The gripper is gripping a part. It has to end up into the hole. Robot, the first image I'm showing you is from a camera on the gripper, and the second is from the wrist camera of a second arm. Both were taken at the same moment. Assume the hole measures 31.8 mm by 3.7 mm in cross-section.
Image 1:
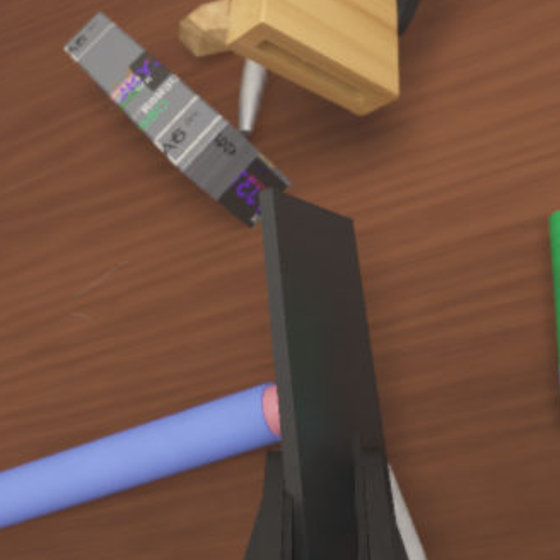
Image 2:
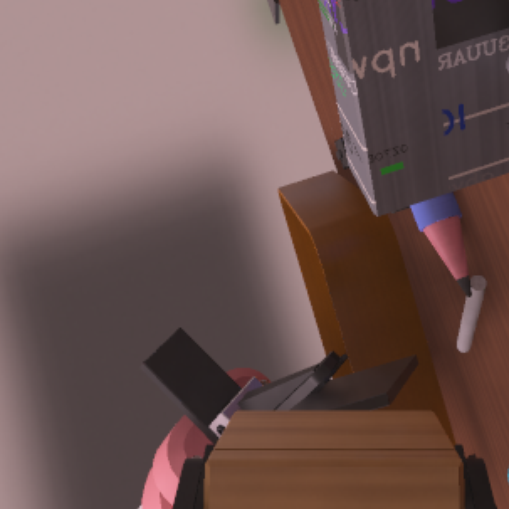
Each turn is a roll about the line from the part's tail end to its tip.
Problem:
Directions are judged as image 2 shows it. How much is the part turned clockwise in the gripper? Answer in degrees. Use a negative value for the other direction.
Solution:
30
